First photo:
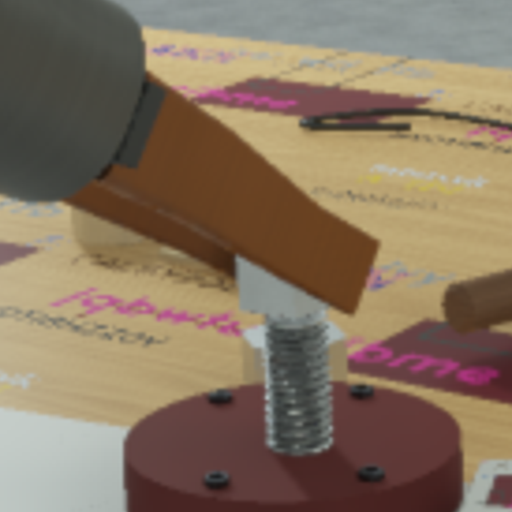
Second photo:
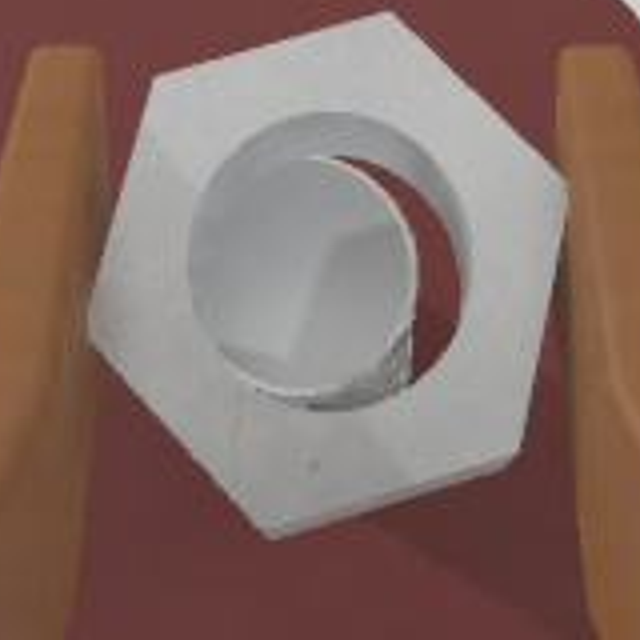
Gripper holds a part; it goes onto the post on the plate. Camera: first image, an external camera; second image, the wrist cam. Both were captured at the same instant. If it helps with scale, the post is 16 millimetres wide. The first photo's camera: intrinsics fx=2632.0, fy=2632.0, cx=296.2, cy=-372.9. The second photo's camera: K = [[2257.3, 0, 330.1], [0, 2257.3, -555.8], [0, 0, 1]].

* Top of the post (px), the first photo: (295, 313)
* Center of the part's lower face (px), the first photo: (294, 296)
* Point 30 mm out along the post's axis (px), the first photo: (291, 189)
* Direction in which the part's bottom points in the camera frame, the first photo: [0.07, 0.99, 0.10]
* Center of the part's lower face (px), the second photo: (330, 290)
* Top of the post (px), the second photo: (299, 270)
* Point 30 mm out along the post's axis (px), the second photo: (287, 151)
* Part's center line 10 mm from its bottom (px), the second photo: (330, 266)
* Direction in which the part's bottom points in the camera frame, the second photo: [0.00, 0.47, 0.88]
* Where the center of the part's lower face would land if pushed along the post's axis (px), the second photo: (330, 306)
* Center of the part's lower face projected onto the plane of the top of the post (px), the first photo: (294, 317)
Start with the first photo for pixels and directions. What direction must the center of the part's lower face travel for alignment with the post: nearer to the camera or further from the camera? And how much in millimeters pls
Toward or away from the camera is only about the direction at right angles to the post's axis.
3.0 mm further
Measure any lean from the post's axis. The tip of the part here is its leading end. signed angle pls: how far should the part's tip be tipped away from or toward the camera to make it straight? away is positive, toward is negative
-3°
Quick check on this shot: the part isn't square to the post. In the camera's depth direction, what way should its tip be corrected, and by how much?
Toward the camera, 3°
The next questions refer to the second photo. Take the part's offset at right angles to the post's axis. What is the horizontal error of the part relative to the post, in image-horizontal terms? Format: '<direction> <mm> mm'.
right 2.1 mm
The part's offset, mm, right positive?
2.1 mm
